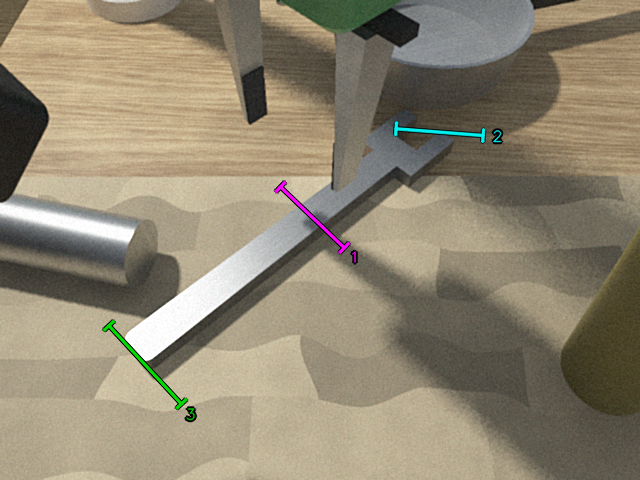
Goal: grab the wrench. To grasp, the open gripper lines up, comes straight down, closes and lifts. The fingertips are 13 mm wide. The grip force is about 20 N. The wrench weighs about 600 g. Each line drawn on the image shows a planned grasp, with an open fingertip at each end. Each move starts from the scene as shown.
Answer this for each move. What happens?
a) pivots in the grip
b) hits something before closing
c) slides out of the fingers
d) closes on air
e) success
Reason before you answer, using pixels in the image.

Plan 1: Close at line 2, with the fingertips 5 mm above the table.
Open fingertips: (396, 128) and (483, 135)
Way in: a finger hits the wrench at (396, 126).
Answer: b

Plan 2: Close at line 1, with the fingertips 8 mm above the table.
Open fingertips: (280, 186) and (344, 247)
Way in: clear.
The fingers overlap it by 5 mm from their tips.
Width at the pads: 21 mm
Once gripped, the pads press on it head-on.
Weight: about 600 g
Center of mass: (316, 215), 4 mm horizontally from the middle of where it's gripped
The pads can hold that.
Answer: e
